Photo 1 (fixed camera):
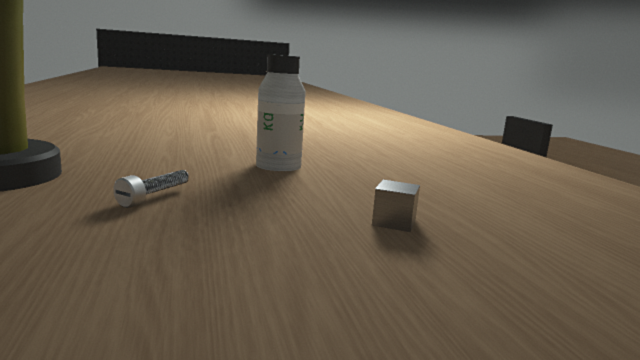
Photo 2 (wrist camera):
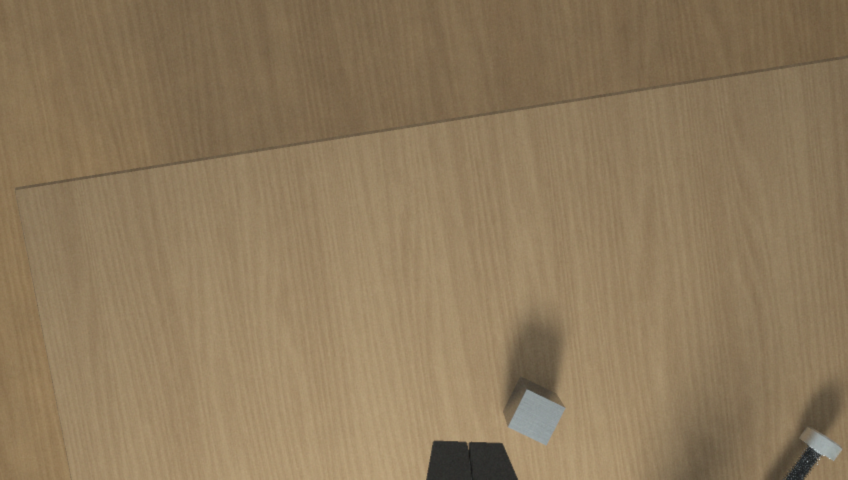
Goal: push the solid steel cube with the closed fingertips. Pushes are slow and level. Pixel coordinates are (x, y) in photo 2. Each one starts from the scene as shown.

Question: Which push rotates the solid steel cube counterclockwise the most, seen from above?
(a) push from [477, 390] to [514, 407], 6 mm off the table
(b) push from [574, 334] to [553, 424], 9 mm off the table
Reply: (a)

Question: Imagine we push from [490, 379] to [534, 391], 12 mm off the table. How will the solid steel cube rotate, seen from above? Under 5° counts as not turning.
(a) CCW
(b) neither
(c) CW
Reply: c

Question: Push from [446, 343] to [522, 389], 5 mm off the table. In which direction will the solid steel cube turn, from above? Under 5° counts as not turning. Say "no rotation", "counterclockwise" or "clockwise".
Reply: clockwise

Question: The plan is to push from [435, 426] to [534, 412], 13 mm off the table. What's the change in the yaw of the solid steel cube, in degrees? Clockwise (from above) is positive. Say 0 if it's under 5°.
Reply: -25

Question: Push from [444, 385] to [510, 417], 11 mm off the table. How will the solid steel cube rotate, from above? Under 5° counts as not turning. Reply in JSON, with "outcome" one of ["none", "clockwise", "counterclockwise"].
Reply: {"outcome": "counterclockwise"}

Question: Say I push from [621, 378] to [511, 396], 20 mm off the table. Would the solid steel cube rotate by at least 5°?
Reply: Yes

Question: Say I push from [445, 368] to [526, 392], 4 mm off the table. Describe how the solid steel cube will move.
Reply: It slides, and turns clockwise by about 20° (seen from above).

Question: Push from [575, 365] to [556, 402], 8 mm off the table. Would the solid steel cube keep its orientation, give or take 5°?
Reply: No.
